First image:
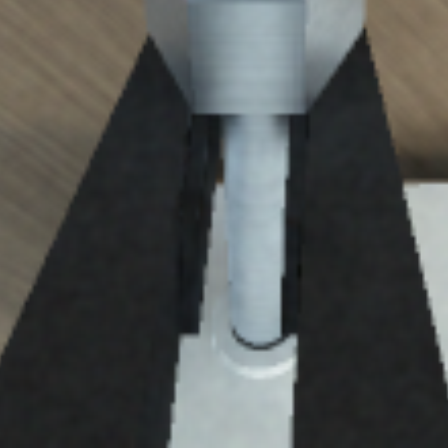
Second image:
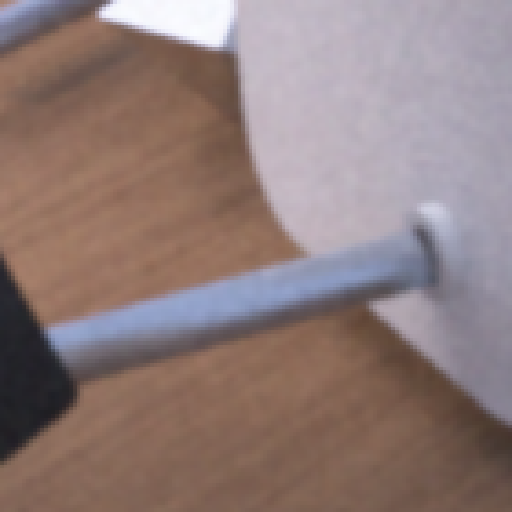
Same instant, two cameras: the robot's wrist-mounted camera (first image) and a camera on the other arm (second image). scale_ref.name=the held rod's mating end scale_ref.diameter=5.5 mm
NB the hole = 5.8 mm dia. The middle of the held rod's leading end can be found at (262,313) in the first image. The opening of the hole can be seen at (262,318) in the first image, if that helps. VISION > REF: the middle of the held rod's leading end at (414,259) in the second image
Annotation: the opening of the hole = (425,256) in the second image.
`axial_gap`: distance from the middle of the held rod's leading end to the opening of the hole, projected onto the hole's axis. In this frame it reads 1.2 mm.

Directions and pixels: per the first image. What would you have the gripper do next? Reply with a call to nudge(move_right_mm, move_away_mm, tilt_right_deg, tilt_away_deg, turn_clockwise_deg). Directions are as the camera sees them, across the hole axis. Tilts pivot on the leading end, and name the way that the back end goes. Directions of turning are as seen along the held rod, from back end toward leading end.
nudge(0.0, 0.0, 0, 0, 0)
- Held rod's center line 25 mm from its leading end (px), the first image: (259,186)
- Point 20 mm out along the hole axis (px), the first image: (259,220)
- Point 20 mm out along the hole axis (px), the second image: (221,313)
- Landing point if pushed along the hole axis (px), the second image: (425,256)
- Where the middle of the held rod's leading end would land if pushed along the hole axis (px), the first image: (262,318)
